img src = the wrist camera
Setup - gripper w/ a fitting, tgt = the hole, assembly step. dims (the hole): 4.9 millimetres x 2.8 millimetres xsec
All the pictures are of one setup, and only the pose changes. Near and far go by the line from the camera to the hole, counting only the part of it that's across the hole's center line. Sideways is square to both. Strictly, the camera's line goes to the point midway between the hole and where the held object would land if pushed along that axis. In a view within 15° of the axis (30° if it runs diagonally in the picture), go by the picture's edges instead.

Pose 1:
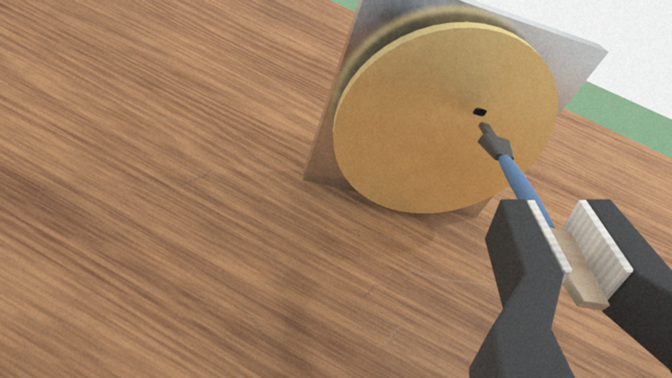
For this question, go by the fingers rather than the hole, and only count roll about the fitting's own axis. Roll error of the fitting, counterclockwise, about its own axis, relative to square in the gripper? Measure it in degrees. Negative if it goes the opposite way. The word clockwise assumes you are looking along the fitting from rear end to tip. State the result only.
-20
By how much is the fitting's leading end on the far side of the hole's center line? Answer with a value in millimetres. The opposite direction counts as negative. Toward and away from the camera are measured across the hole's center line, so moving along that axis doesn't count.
1
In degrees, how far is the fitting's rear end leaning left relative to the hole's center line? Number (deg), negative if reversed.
-2
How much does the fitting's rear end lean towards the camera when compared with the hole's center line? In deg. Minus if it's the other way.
-3
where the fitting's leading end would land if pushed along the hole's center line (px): (478, 115)

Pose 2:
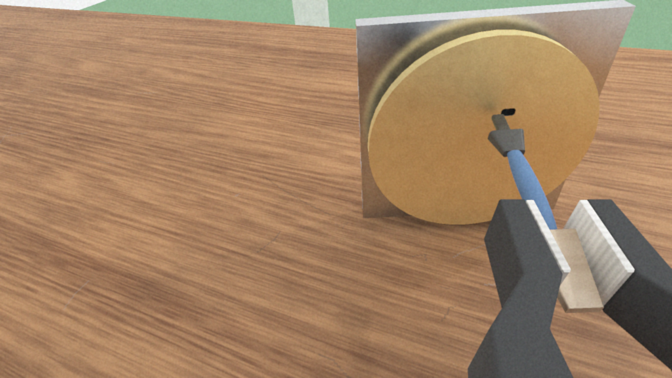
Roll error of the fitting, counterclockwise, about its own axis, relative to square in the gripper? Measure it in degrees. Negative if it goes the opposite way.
5
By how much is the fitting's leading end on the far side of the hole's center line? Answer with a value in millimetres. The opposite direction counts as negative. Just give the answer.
-3
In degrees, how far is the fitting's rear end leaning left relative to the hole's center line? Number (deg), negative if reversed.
5
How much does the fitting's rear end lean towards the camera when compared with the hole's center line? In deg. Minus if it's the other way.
-6
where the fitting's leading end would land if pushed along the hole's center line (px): (494, 112)

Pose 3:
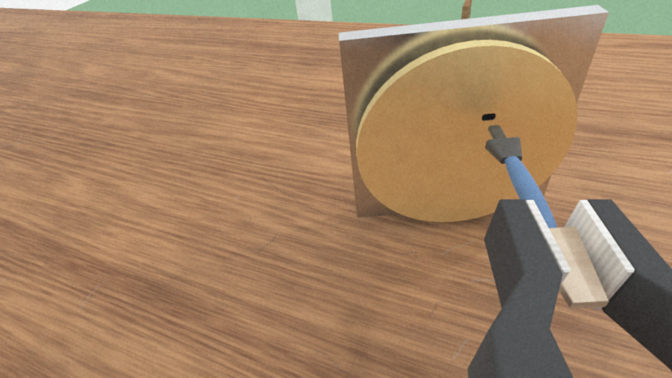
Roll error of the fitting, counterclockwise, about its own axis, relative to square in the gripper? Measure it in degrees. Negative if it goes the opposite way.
6
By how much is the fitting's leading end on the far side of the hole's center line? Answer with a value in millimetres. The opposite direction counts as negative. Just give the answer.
0
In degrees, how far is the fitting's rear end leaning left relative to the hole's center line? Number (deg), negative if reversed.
0
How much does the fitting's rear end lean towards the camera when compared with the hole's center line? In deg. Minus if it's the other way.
0
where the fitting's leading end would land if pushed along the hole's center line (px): (488, 117)

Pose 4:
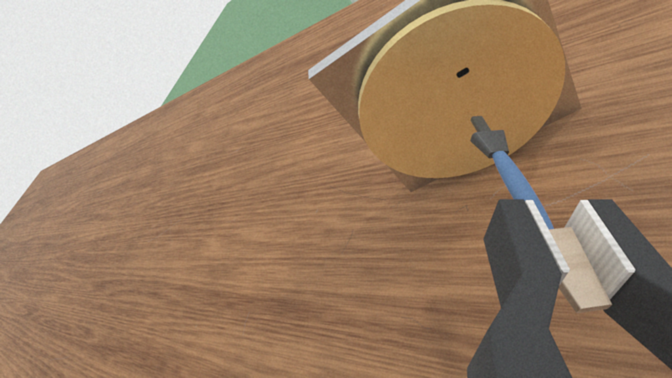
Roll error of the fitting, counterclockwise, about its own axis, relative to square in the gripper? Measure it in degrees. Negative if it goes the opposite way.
0
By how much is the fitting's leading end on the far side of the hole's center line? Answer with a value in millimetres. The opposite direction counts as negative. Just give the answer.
1
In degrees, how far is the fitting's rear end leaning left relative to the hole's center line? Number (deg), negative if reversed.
-3
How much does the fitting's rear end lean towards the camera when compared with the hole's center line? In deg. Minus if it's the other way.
-4
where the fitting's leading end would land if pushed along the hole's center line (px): (456, 79)

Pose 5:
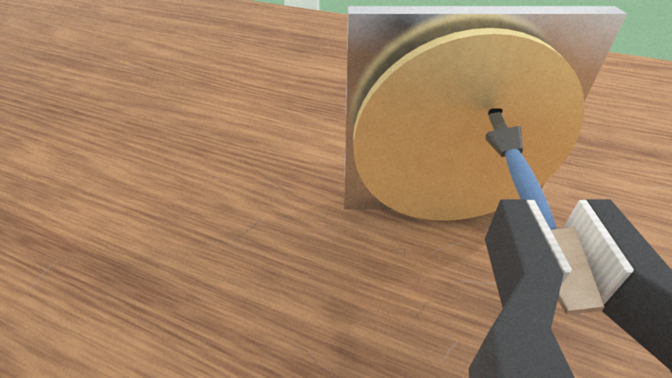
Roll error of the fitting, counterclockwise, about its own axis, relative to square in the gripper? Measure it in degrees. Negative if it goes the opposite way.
14
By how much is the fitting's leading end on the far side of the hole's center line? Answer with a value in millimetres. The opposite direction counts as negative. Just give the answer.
-1
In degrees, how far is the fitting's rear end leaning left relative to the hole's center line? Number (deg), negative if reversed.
3
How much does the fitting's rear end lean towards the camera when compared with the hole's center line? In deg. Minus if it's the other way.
-6
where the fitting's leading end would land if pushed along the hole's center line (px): (492, 110)

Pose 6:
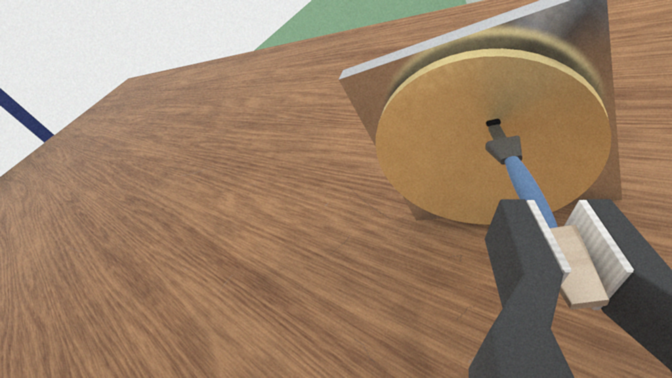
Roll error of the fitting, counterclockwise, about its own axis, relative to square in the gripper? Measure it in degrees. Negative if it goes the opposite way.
14
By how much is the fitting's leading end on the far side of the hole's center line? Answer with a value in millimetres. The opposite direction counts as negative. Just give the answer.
1
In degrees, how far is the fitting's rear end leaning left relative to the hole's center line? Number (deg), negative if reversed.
-17
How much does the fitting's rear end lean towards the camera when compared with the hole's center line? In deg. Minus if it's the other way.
2
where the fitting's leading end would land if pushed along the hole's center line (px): (494, 125)

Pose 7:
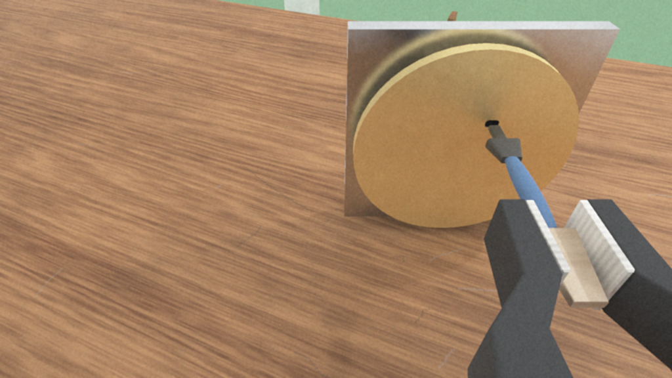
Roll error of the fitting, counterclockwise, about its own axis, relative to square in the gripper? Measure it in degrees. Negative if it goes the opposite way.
0
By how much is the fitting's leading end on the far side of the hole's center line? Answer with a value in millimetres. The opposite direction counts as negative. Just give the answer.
0
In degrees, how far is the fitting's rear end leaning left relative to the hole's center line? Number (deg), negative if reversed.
0
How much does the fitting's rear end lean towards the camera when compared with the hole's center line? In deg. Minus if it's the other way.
0
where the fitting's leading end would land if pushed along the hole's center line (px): (491, 123)

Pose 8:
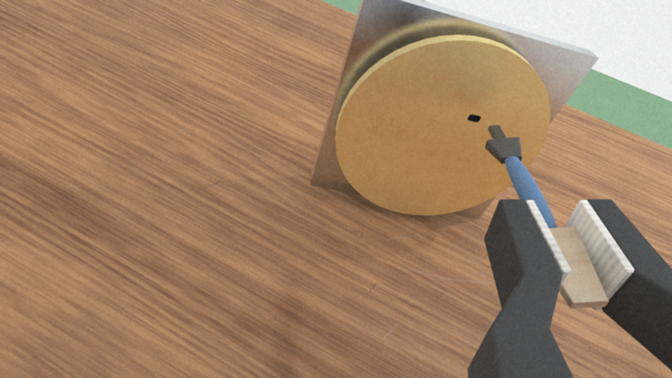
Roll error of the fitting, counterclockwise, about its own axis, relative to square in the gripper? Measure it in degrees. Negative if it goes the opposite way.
6
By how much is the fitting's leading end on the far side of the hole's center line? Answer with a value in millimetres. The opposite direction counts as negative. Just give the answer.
0
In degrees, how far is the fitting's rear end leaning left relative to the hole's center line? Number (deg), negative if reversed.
-1
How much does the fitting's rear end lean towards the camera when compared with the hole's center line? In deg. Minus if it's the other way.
-1
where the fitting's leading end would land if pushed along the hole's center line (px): (485, 111)
